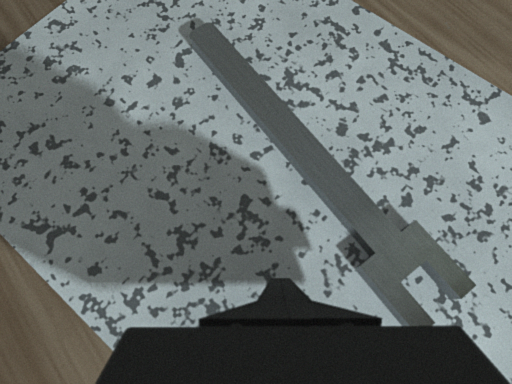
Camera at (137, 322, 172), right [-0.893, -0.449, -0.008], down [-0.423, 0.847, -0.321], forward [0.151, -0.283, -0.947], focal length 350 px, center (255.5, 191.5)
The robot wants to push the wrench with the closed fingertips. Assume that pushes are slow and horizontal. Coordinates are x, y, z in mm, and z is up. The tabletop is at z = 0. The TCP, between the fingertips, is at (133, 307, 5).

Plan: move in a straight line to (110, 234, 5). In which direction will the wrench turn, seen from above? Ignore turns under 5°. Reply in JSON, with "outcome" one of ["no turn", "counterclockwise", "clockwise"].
{"outcome": "counterclockwise"}

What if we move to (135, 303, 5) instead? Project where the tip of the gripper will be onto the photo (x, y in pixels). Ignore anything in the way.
(280, 273)

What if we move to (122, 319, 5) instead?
(291, 321)

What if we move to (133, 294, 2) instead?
(291, 259)

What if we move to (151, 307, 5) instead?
(245, 265)
